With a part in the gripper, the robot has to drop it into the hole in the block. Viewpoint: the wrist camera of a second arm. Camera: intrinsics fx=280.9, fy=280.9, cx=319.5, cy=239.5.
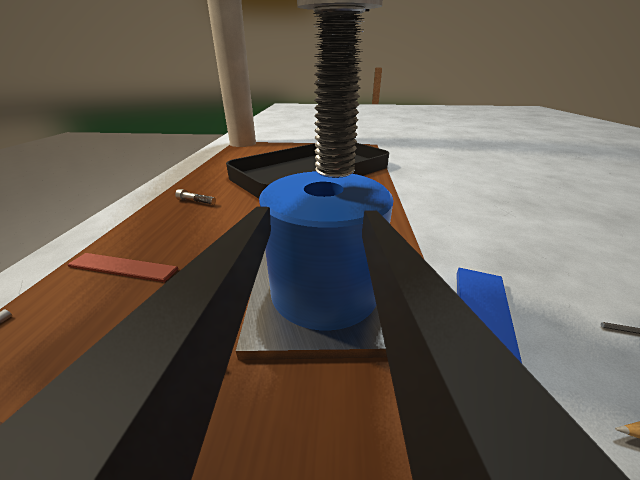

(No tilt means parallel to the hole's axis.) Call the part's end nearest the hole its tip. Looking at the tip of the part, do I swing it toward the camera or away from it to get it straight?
Toward
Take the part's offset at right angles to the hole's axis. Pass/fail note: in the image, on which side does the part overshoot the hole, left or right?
Right
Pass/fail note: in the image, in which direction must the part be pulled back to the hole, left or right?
Left
